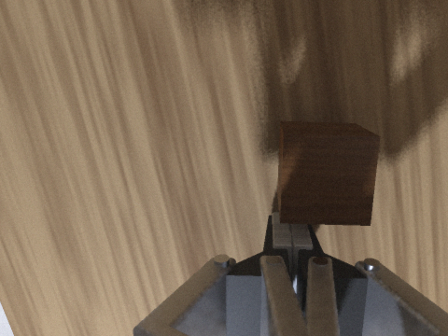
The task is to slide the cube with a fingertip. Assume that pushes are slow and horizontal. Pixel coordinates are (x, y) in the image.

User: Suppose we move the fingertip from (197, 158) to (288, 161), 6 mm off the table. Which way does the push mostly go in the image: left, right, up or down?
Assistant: right

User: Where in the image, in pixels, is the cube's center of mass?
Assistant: (321, 168)

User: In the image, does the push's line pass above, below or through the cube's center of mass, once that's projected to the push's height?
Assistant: Through it

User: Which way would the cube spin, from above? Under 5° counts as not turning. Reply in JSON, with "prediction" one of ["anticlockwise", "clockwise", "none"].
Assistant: {"prediction": "none"}
